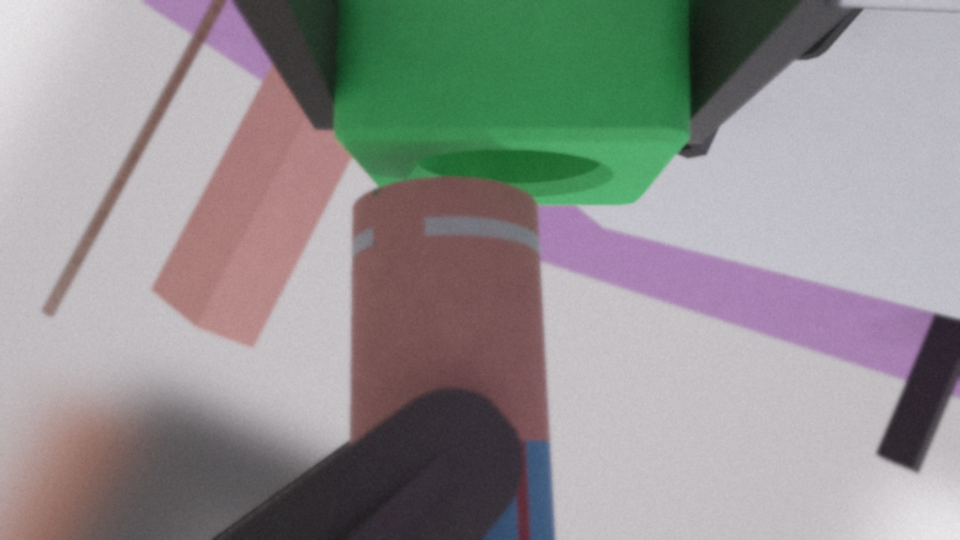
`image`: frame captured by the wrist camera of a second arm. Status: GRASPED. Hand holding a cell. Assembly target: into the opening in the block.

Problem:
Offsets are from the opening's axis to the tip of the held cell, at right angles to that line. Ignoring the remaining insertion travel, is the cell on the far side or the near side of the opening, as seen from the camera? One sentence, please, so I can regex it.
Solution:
It is on the near side.
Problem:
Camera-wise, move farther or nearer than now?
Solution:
Farther
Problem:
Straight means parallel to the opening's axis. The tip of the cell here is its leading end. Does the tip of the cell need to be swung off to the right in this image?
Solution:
Yes.
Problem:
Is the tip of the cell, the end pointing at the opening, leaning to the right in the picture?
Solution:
No
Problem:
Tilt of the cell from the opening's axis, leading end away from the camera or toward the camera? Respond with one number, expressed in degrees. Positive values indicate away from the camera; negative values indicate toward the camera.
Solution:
+9
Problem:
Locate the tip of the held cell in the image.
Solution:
(445, 208)
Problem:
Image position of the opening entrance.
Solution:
(507, 176)
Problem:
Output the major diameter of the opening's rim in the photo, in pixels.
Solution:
184 px
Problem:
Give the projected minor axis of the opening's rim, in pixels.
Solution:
42 px
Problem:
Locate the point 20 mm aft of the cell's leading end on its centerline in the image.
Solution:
(448, 349)
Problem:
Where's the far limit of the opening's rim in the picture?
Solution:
(504, 195)
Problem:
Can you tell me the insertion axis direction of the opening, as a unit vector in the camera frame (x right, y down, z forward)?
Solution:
[0.01, -1.00, 0.10]
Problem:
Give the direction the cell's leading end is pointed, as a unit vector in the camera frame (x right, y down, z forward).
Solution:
[-0.04, -0.97, 0.25]
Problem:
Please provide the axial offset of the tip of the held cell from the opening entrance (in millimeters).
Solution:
6 mm
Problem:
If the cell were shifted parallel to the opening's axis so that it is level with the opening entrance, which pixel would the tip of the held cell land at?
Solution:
(446, 167)
